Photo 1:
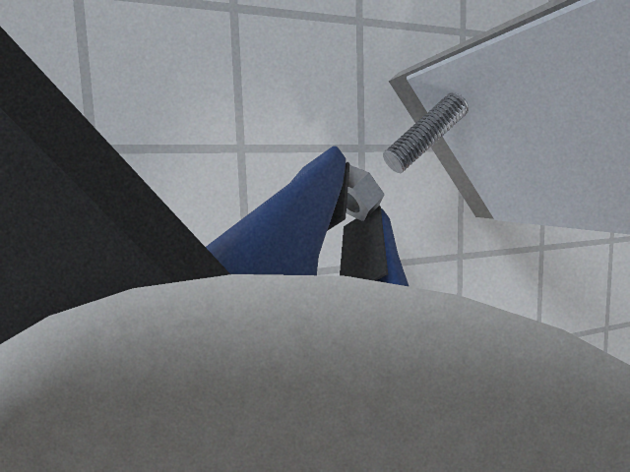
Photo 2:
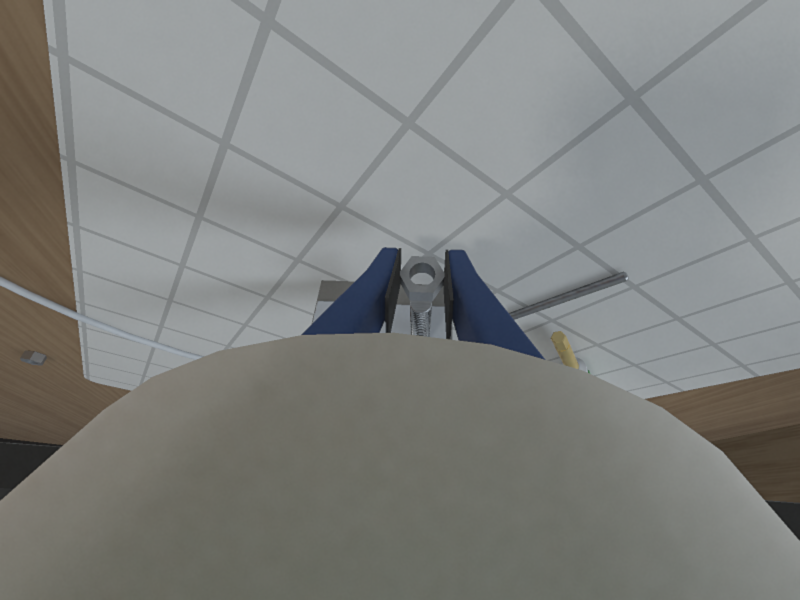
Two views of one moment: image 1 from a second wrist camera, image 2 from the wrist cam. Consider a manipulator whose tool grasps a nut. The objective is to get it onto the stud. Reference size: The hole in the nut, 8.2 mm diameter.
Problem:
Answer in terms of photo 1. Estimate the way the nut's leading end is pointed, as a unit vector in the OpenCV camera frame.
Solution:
[0.67, -0.67, 0.32]

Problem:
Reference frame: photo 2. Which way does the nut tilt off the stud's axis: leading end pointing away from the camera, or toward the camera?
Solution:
away

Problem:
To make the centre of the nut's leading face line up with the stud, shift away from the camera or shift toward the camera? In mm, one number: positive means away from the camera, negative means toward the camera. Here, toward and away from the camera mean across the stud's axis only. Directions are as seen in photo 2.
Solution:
-2

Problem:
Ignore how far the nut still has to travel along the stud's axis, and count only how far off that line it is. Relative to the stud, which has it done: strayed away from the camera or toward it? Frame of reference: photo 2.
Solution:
away

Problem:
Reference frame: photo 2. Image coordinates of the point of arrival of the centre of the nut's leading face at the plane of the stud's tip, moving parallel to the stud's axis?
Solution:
(421, 299)

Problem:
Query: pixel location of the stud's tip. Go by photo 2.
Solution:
(420, 303)

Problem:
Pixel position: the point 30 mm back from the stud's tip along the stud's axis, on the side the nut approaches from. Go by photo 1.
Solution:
(312, 235)

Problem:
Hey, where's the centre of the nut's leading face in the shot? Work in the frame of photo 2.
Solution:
(421, 283)

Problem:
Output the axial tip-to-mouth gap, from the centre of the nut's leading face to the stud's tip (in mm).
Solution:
10 mm

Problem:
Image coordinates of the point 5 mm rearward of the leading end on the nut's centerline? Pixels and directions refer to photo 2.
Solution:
(422, 276)

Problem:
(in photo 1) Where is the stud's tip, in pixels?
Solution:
(392, 162)

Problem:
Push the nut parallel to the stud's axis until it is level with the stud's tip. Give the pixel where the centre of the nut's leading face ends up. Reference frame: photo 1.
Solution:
(389, 162)

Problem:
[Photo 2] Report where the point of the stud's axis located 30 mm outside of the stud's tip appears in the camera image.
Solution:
(422, 247)

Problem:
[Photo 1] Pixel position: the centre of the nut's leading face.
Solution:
(364, 185)

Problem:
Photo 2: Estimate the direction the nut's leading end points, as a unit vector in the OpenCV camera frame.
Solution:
[0.04, 0.41, 0.91]

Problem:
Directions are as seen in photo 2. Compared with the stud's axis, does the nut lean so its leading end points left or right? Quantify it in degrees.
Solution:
0°

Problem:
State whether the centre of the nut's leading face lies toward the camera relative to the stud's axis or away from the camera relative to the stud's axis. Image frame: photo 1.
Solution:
away

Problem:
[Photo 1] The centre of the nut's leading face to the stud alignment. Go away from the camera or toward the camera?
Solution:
toward
